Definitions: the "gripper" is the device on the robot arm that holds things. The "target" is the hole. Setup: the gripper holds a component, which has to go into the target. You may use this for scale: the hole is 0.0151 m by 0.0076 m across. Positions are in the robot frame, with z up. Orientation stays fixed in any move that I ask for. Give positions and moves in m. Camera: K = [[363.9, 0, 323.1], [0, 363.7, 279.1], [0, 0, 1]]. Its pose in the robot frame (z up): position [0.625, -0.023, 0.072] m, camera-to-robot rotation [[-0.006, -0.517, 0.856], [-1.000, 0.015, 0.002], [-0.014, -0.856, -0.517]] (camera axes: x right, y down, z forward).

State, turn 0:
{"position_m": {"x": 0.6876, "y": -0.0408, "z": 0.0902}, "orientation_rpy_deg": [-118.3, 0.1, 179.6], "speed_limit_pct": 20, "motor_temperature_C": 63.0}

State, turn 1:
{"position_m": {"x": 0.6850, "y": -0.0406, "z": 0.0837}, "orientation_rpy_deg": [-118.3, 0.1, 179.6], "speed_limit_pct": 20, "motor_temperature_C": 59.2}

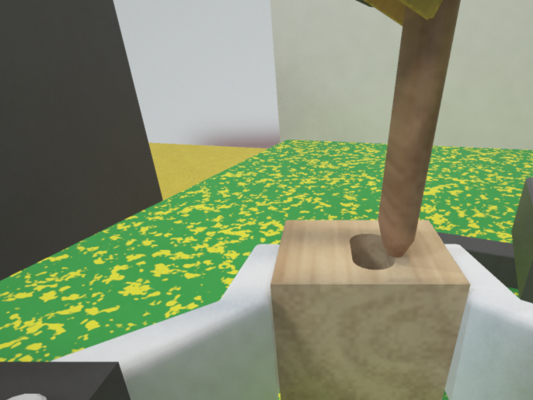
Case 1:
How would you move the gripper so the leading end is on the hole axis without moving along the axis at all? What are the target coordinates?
{"x": 0.6848, "y": -0.0366, "z": 0.0838}
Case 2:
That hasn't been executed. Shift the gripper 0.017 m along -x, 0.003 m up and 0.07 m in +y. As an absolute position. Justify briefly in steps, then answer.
Now at {"x": 0.6850, "y": -0.0406, "z": 0.0837}
Move by {"x": -0.0170, "y": 0.0700, "z": 0.0030}
x: 0.6850 - 0.0170 = 0.6680
y: -0.0406 + 0.0700 = 0.0294
z: 0.0837 + 0.0030 = 0.0867
So: {"x": 0.6680, "y": 0.0294, "z": 0.0867}
